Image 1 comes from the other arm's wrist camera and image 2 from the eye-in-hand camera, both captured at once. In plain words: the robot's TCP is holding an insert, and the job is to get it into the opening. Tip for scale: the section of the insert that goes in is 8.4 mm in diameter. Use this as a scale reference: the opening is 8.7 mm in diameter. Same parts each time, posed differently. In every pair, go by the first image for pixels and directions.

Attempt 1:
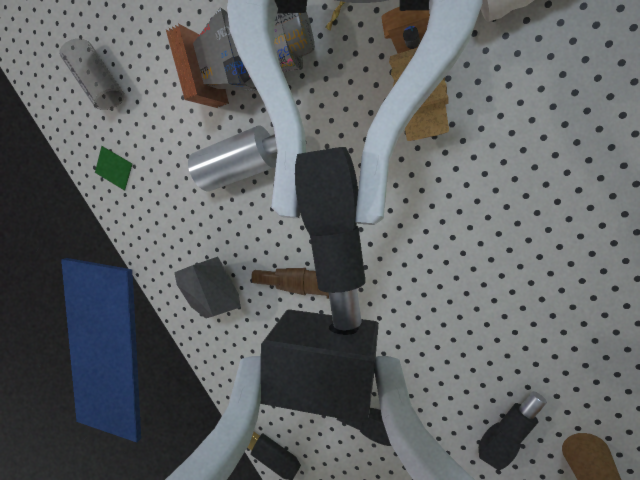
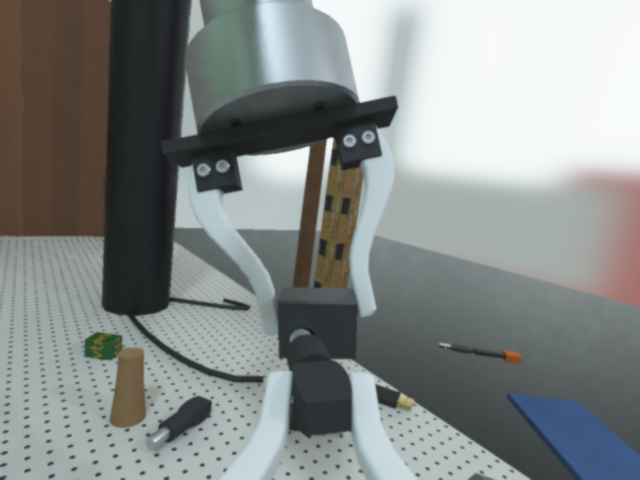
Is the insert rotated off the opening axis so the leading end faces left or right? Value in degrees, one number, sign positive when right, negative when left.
12
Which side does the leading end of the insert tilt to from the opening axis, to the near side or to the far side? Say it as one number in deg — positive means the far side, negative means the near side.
-1
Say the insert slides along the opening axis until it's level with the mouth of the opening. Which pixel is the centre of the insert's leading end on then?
(347, 328)
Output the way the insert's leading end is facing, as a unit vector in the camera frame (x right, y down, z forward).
[0.15, 0.97, 0.19]

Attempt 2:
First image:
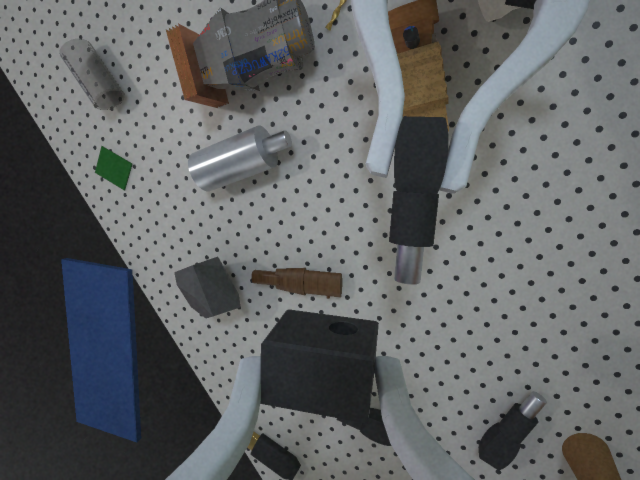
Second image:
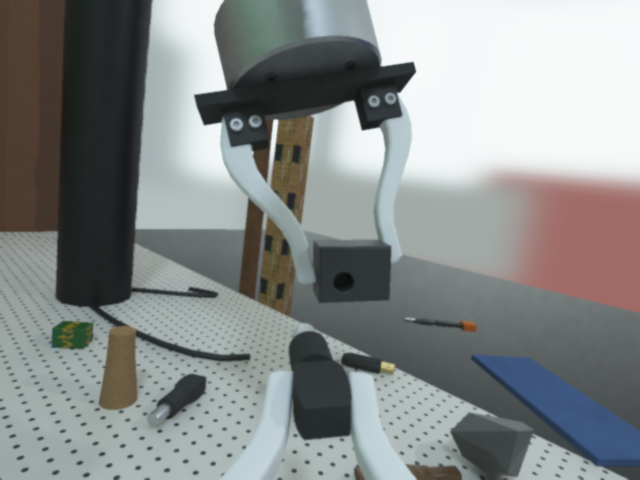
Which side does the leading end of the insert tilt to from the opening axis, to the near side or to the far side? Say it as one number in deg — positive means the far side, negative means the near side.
-4
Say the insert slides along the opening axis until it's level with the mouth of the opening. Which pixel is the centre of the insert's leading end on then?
(403, 313)
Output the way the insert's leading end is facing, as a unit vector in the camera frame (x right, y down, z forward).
[-0.06, 0.99, 0.16]

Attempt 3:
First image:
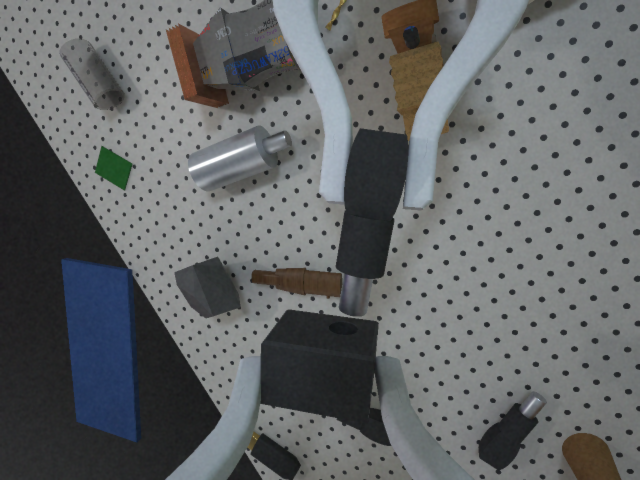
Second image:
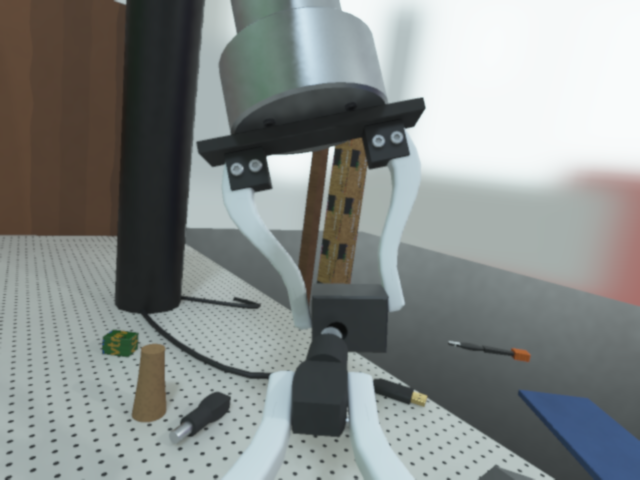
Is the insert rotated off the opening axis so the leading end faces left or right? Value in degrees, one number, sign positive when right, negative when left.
-5
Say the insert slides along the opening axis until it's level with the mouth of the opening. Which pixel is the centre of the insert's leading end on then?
(351, 329)
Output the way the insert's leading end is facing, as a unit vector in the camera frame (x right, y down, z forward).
[-0.14, 0.96, 0.23]
